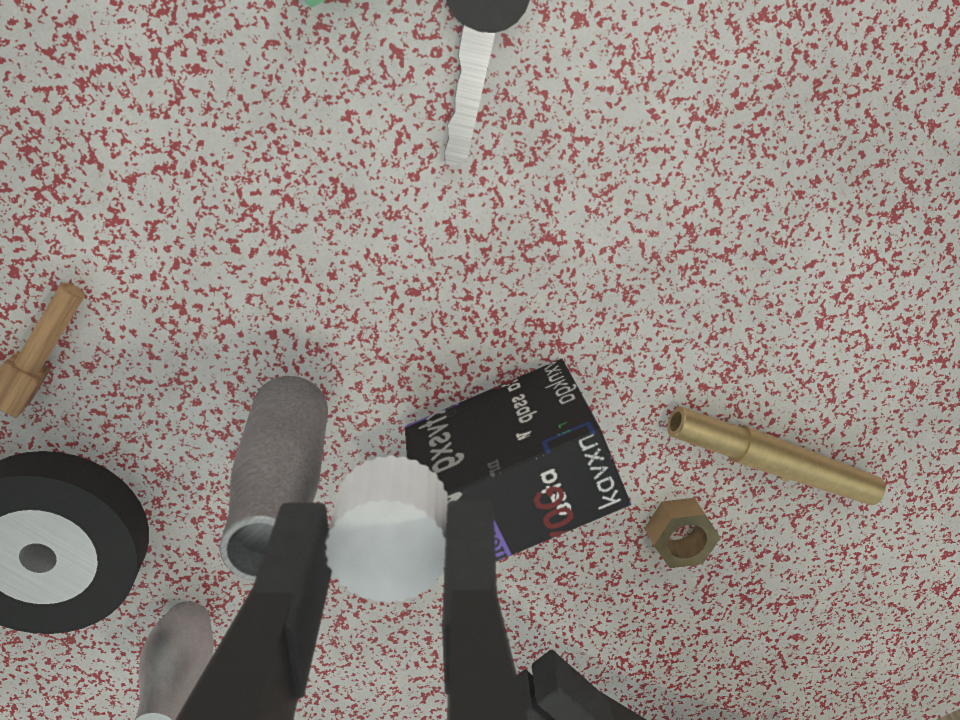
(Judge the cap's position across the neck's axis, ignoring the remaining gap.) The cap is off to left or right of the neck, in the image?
Right

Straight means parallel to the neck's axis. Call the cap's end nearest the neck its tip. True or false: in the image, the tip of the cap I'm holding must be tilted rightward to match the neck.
False

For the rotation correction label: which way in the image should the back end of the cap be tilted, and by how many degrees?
Right, 5°

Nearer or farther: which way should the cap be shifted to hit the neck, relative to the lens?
Farther
